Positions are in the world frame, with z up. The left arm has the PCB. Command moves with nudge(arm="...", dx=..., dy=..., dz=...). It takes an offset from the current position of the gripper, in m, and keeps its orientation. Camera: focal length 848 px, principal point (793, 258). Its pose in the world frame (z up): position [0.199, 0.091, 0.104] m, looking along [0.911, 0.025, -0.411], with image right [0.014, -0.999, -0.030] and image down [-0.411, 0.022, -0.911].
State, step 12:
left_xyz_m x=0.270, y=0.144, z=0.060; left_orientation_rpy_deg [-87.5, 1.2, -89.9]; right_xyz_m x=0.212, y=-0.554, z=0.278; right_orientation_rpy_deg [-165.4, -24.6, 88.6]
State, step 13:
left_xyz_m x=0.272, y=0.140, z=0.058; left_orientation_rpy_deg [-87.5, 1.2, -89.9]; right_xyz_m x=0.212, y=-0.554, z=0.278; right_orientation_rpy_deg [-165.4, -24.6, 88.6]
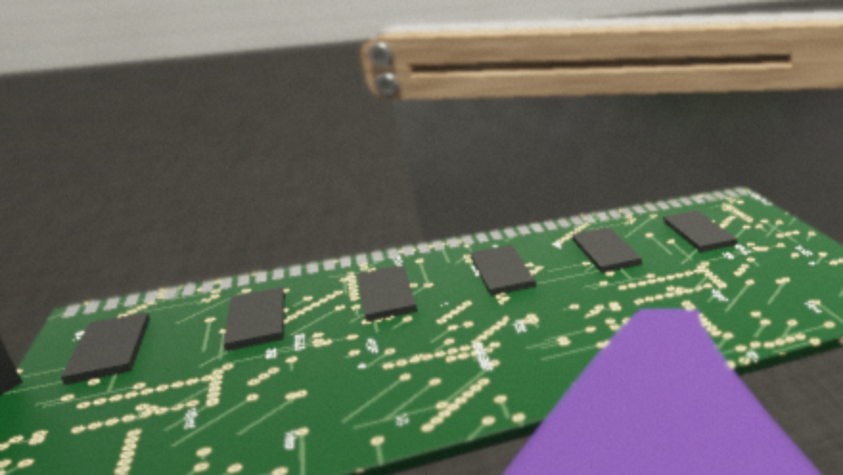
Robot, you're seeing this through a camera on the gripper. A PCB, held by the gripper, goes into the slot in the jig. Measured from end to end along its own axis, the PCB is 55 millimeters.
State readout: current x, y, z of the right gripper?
x=0.212, y=-0.554, z=0.278
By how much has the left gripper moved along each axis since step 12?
x=0.002, y=-0.004, z=-0.002
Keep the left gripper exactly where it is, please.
nudge(arm="left", dx=0.000, dy=0.000, dz=0.000)
